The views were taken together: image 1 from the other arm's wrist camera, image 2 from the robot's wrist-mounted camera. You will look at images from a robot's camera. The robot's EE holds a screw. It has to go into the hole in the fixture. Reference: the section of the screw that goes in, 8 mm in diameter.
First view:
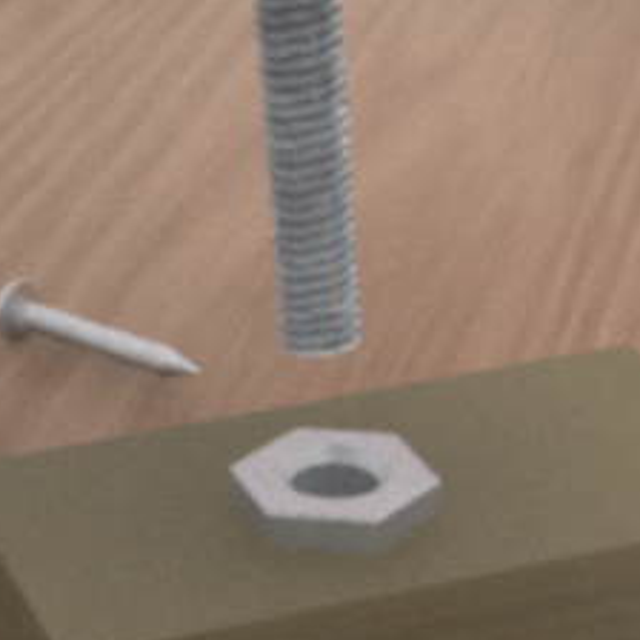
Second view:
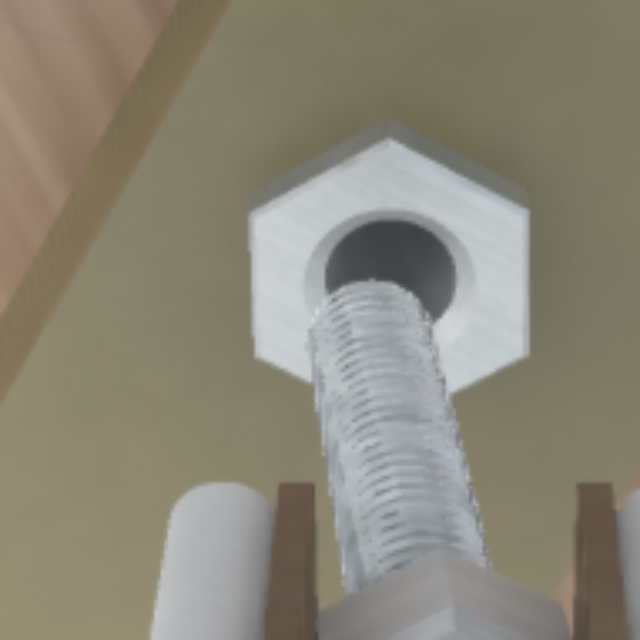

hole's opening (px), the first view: x=334, y=471
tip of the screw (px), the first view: x=320, y=343
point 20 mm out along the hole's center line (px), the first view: x=340, y=277
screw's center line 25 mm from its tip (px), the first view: x=301, y=65
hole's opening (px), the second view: x=390, y=288
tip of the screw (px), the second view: x=369, y=334
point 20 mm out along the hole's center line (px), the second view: x=385, y=431
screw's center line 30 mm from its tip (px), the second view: x=421, y=589
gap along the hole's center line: 15.2 mm
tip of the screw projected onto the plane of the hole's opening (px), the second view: x=374, y=231
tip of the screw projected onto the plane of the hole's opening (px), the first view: x=316, y=489

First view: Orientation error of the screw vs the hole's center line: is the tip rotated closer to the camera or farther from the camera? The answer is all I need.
closer

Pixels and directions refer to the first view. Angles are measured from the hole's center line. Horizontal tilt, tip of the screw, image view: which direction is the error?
Right

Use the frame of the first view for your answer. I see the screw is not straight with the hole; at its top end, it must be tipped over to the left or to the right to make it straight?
It must be tipped to the right.

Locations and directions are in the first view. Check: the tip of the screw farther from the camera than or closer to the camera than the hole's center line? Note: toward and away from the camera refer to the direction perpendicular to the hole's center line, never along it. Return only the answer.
closer

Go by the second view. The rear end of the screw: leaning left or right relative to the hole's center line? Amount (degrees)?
right, 7 degrees

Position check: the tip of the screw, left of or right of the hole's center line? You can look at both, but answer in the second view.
left

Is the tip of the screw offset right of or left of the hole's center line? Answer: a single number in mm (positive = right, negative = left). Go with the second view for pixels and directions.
-1.2
